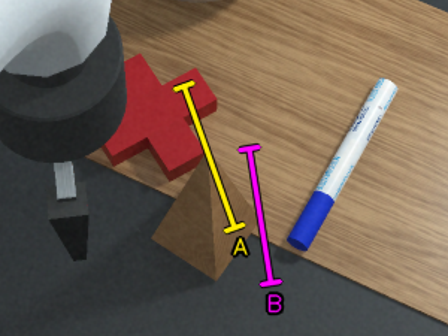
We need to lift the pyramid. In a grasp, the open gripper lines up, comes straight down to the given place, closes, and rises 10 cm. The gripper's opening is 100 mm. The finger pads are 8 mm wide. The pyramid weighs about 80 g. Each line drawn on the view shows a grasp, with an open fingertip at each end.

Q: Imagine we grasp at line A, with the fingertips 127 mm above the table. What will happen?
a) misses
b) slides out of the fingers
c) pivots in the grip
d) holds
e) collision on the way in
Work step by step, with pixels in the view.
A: Open fingertips: [184, 86] and [234, 227]
Way in: clear.
The fingers overlap it by 3 mm from their tips.
Width at the pads: 3 mm
Once gripped, the pads press on it about 15° from head-on.
Weight: about 80 g
Center of mass: [206, 211], 0 mm horizontally from the middle of where it's gripped
The pads can hold that.
Answer: d
